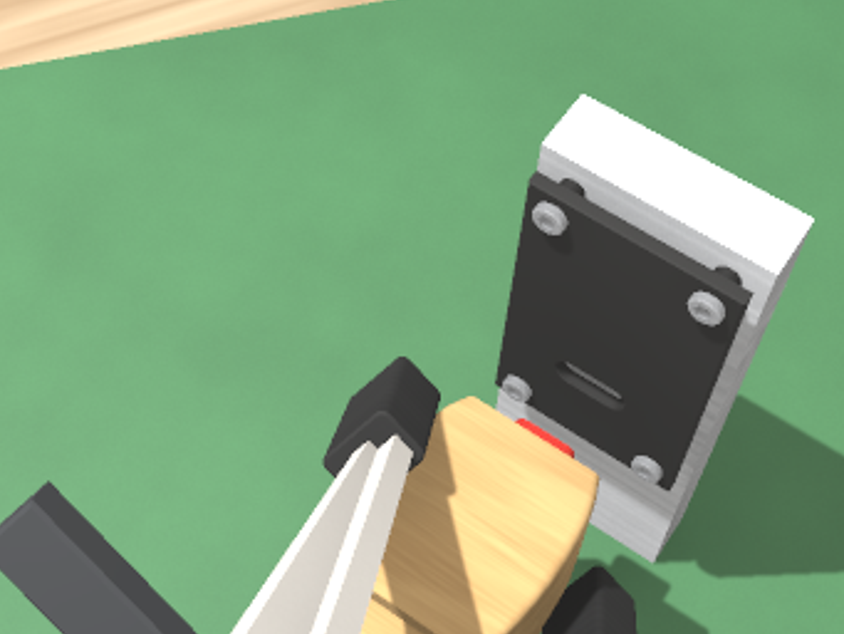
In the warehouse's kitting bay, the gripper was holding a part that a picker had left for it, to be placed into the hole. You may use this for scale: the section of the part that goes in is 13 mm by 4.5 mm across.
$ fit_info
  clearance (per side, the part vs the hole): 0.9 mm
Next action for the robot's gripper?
Move the part 0.8 mm right. Then slide it straight in.

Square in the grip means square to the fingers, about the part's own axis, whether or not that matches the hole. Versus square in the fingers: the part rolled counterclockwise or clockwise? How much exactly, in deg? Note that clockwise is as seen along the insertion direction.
Counterclockwise, 27.9°

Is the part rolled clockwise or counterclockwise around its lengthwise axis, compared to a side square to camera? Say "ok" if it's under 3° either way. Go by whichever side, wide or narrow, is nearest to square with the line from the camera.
Counterclockwise

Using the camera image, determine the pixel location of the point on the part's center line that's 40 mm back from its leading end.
(424, 607)

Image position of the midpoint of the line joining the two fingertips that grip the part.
(492, 503)

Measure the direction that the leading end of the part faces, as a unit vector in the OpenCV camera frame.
[0.57, -0.66, 0.49]

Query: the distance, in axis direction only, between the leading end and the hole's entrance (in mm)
14.1 mm

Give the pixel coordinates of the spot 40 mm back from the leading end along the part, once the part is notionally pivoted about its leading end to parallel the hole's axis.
(424, 607)

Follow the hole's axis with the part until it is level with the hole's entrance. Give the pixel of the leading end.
(585, 383)
